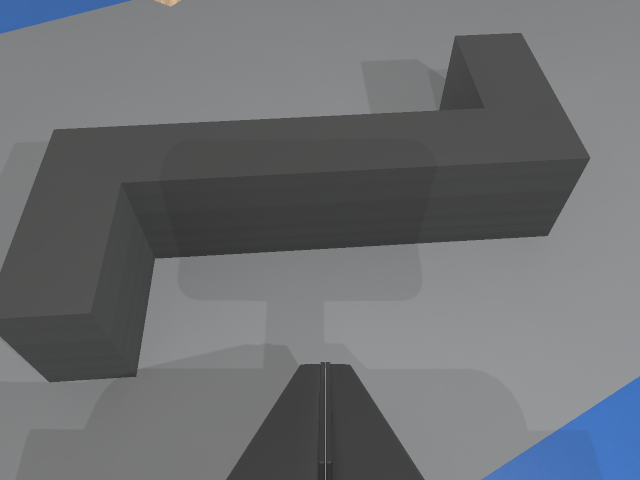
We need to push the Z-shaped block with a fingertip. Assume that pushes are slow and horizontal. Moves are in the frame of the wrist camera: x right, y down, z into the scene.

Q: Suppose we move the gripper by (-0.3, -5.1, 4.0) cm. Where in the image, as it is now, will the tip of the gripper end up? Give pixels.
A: (315, 169)

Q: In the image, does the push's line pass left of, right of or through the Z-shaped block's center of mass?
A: Through it

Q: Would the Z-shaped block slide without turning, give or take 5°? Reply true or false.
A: true

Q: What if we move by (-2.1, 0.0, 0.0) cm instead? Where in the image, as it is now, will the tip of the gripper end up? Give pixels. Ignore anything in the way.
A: (233, 372)

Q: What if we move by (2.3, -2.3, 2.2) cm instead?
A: (410, 266)

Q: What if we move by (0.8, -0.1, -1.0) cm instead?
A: (364, 380)

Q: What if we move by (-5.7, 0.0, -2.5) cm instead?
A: (8, 407)
